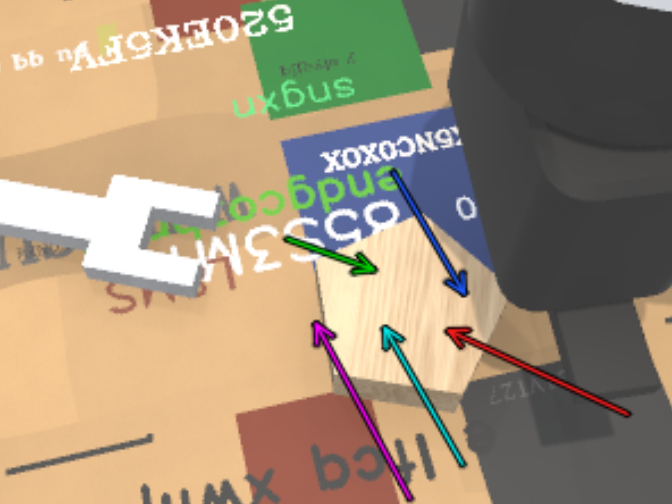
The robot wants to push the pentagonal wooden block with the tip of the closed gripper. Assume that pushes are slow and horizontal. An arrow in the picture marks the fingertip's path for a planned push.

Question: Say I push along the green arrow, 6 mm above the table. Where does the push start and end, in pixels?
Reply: From (286, 238) to (373, 269)

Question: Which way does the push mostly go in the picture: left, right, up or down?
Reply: right

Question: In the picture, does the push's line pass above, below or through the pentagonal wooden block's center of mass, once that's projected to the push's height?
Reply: Above it

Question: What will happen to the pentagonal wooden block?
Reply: It slides, and turns clockwise by about 15° (seen from above).
